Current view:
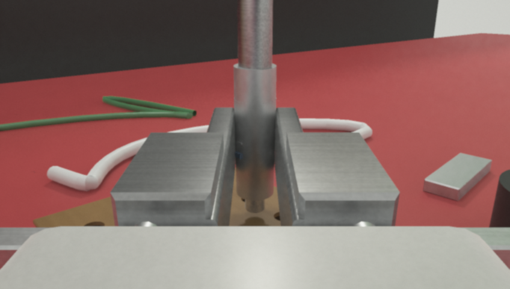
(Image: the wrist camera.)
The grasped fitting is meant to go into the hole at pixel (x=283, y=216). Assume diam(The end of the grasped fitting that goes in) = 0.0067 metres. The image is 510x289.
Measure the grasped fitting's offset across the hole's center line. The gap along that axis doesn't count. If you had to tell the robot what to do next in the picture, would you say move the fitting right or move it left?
I'd say move it right.
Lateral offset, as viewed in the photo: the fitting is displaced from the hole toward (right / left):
Left
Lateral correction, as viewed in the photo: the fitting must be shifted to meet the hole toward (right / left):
Right
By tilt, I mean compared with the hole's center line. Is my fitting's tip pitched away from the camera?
Yes.
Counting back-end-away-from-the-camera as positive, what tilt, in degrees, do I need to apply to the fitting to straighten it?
2.4 degrees
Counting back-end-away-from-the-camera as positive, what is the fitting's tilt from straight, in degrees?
-2.4 degrees
